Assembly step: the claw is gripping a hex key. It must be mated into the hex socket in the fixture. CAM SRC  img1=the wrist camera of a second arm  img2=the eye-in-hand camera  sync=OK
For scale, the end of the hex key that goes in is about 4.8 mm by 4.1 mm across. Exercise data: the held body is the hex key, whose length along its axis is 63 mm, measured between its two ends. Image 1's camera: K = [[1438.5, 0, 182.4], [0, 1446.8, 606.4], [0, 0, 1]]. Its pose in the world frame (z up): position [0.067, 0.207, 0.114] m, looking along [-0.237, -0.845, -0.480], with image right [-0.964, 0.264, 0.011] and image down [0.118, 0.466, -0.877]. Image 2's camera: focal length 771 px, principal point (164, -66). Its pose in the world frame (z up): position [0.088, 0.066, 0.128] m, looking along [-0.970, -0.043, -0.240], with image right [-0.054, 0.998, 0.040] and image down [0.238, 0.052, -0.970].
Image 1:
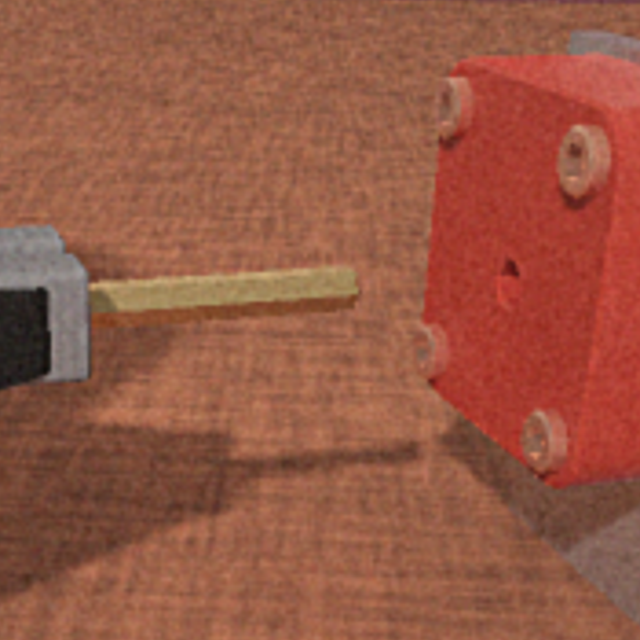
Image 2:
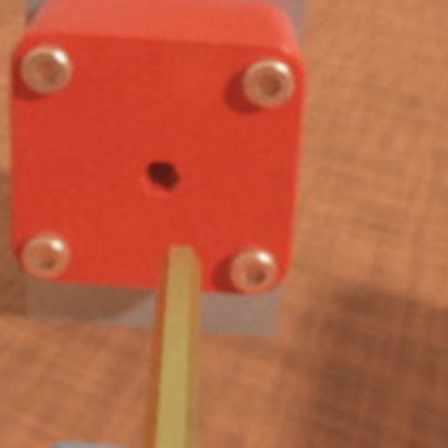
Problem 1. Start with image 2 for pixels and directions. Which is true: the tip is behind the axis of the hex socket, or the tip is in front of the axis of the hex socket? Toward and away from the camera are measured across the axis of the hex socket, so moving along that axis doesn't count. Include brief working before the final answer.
Image 2: tip at (180, 260), hex socket at (160, 178)
Image 1: tip at (352, 287), hex socket at (507, 283)
Let g be the gap along the axis, d the offset away from image 2's camera, and s the offset to the right in image 2
s ≈ 3.4 mm
In image 2 it looks 8.8 mm out along the axis: 0.52 g + 0.85 d - 0.02 s = 8.8
In image 1 it looks 16.1 mm out along the axis: 0.89 g + 0.15 d - 0.43 s = 16.1
Solving: g = 20.0 mm, d = -1.8 mm
Answer: in front
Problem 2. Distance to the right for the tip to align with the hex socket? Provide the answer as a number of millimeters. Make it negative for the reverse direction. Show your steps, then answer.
Tip at (180, 260), hex socket at (160, 178)
Gap along the axis ≈ 20.1 mm
Pushed straight in, it lands at (185, 168)
Its miss has a component of 23.9 px to the right
Scale that way ≈ 7.02 px/mm
Offset = 23.9 / 7.02 = 3.4 mm
Answer: -3.4
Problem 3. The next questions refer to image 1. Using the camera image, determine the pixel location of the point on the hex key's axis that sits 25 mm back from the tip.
(124, 304)
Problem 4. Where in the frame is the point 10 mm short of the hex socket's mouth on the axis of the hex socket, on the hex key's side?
(425, 289)
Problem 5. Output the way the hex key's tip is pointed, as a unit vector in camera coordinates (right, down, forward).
[0.96, -0.12, 0.24]
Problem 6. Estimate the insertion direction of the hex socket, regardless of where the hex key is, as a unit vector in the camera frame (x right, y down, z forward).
[0.96, -0.12, 0.24]
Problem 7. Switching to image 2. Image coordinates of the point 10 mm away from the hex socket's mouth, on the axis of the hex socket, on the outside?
(155, 220)
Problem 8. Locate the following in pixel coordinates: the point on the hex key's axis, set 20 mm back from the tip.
(172, 401)
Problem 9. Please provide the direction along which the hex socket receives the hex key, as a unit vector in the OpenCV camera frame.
[0.05, -0.24, 0.97]
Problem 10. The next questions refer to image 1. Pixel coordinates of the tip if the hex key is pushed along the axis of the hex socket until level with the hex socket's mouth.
(524, 275)
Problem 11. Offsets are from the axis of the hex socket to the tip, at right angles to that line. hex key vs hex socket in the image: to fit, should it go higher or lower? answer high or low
low
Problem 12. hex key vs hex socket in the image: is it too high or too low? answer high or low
high
